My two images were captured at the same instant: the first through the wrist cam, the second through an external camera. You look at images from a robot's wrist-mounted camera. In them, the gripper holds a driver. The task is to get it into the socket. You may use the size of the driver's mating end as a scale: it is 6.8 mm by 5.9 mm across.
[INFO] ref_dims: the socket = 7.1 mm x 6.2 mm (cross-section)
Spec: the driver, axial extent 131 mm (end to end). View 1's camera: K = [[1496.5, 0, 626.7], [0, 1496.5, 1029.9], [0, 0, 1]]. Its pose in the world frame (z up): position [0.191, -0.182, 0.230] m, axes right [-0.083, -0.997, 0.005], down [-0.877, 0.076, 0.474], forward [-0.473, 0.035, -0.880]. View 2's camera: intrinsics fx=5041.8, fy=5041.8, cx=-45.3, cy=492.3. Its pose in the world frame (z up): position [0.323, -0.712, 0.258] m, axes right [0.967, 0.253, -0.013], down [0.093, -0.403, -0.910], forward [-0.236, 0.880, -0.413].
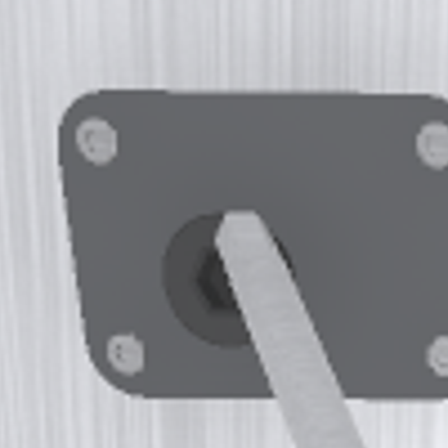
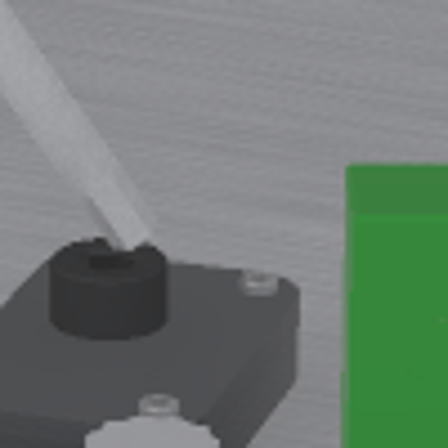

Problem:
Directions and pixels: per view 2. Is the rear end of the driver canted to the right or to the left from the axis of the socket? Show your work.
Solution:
Tip at [136, 235]
30 mm back along its center line: [12, 60]
If it were straight, that would be at [137, 8]
The difference has a component of 124.1 px to the left
At about 8.15 px/mm, that's 124.1 / 8.15 = 15.2 mm
Its rear end leans asin(15.2 / 30) = 30° that way, so its tip points to the right
So: Left
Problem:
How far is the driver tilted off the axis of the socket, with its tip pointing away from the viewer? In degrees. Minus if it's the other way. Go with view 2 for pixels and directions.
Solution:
13
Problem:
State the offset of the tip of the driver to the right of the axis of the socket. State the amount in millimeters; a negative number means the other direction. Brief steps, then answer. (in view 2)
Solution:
Tip at [136, 235], socket at [108, 258]
Gap along the axis ≈ 5.4 mm
Pushed straight in, it lands at [136, 275]
Its miss has a component of 28.0 px to the right
Scale that way ≈ 7.91 px/mm
Offset = 28.0 / 7.91 = 3.5 mm
So: 3.5
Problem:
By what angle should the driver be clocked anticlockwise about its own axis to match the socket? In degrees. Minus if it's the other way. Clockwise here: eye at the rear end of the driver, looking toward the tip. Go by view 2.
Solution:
0
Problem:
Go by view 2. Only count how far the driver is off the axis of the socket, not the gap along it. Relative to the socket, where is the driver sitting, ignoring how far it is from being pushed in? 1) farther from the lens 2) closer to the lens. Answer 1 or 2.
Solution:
2
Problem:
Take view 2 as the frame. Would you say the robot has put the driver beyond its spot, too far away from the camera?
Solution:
No
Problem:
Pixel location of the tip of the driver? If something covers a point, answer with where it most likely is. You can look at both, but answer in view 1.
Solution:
[242, 236]
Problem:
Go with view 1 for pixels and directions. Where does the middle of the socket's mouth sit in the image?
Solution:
[222, 281]
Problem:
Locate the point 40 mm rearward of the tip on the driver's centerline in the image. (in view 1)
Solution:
[318, 419]
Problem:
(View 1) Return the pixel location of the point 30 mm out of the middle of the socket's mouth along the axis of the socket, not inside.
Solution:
[157, 291]
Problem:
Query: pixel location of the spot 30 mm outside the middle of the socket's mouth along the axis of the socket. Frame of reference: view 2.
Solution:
[108, 34]
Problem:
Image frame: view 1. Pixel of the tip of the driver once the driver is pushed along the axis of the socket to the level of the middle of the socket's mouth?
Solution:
[252, 235]
